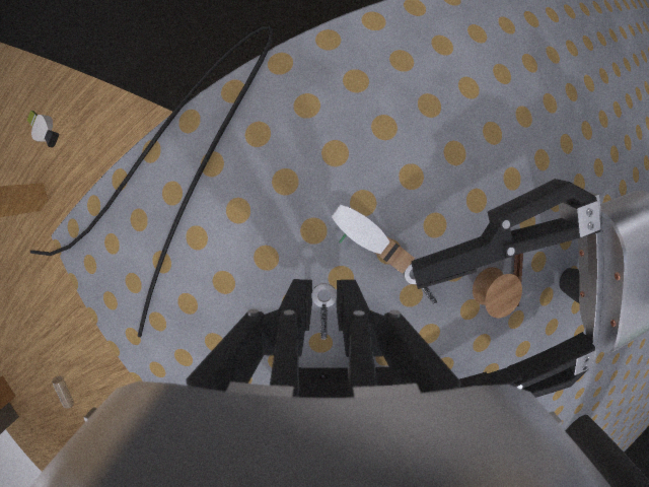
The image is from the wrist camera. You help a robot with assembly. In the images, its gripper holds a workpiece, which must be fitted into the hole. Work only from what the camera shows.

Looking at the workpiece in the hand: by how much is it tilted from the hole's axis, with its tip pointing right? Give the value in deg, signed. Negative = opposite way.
0

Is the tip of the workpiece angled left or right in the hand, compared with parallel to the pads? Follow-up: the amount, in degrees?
0°

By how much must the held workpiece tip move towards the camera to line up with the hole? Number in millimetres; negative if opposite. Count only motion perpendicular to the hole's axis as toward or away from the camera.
5

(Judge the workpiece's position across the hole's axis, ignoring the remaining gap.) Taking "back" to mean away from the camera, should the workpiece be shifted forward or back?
forward

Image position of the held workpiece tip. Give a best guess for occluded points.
(323, 338)

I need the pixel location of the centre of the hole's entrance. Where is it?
(323, 377)

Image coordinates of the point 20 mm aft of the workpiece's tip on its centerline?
(324, 308)

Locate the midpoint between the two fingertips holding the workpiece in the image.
(324, 292)

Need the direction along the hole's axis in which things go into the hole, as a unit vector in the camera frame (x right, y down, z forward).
[-0.01, 0.98, 0.19]

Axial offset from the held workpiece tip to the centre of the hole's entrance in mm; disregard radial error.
28 mm

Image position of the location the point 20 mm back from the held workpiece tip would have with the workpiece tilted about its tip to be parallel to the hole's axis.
(324, 308)
